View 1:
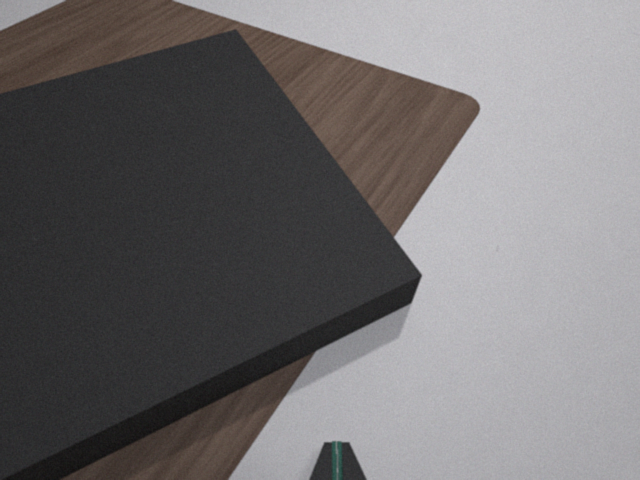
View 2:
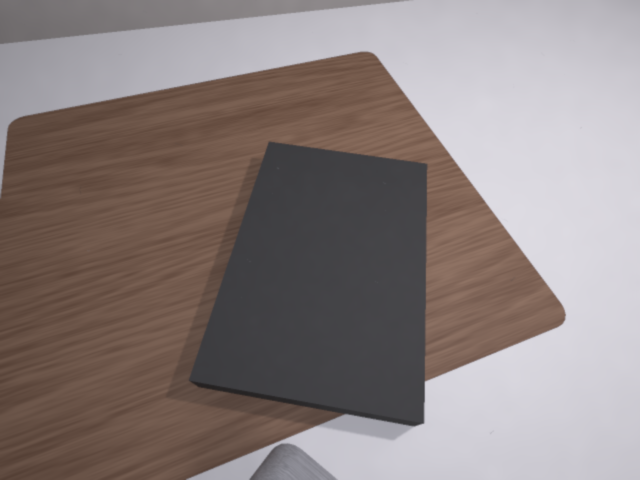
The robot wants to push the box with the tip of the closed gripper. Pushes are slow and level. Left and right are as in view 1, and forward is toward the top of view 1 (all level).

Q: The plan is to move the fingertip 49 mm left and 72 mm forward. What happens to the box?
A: It slides along with almost no turn.

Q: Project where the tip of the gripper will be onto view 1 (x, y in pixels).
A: [219, 268]

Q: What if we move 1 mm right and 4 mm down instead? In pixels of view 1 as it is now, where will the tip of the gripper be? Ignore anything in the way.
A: [339, 460]

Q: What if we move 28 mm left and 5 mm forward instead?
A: [252, 441]
